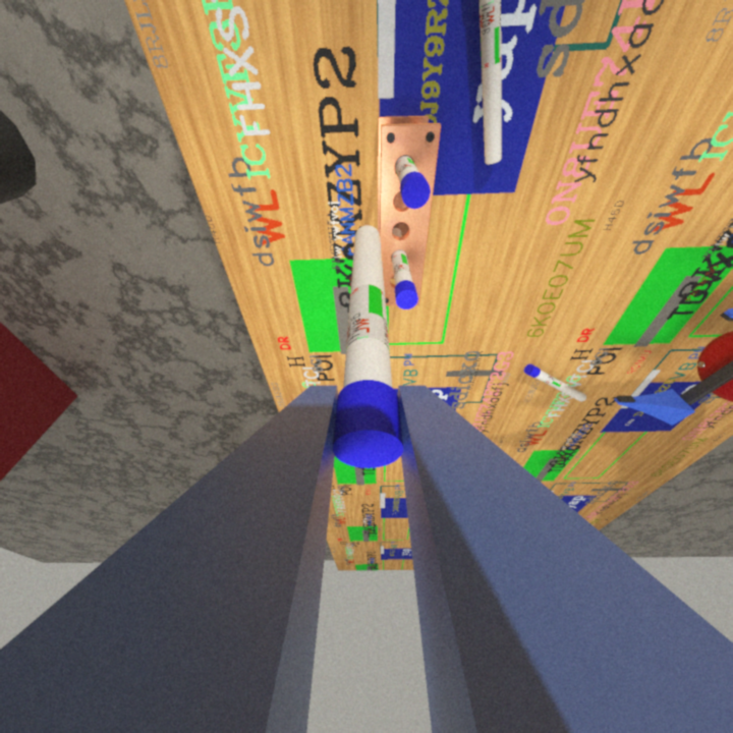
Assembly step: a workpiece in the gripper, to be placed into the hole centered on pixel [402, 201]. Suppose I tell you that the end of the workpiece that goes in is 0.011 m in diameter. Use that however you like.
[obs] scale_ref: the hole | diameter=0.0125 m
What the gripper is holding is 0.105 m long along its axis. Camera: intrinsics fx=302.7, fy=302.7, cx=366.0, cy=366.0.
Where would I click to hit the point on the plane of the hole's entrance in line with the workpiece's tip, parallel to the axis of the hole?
[367, 189]

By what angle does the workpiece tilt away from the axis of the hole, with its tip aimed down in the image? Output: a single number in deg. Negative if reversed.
0

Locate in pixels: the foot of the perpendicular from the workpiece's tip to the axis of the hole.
[417, 252]

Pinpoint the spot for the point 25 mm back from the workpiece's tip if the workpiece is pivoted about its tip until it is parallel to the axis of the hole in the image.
[367, 262]

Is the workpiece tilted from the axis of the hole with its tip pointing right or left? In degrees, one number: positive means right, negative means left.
0

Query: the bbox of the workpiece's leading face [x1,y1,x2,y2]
[356, 226, 378, 248]

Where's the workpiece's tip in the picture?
[367, 237]

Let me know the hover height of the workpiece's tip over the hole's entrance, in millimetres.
80

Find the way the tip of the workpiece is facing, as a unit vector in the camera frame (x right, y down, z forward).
[0.00, -0.69, 0.73]

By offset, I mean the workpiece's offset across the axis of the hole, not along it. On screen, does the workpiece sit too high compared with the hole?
Yes
